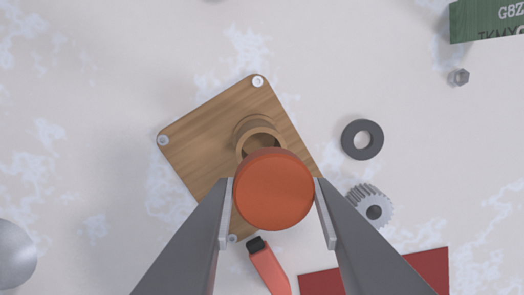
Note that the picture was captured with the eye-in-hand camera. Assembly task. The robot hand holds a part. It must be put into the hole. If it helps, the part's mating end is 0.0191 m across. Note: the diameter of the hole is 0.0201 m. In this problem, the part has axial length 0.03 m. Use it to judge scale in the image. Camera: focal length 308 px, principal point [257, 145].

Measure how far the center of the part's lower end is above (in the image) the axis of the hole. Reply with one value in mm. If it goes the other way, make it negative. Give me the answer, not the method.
-0.2

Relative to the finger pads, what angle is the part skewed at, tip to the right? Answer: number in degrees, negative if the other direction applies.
-4

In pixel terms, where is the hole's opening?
[261, 152]

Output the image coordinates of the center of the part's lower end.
[266, 167]

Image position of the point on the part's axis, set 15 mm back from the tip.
[270, 179]

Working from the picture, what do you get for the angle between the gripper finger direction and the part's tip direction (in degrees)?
13

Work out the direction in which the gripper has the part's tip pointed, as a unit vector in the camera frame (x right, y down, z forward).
[-0.06, -0.22, 0.97]

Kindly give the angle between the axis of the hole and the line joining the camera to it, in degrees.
15

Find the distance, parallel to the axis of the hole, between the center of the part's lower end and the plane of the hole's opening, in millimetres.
Hard to tell when looking along the axis: about 19 to 35 mm. A side view would help.

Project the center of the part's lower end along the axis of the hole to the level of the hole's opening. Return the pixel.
[261, 152]

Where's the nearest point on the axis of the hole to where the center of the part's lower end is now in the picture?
[266, 167]

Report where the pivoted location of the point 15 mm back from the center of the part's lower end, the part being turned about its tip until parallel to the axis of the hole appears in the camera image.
[270, 179]

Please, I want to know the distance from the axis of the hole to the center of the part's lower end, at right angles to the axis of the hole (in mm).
0.2

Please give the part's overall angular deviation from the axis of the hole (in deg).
0
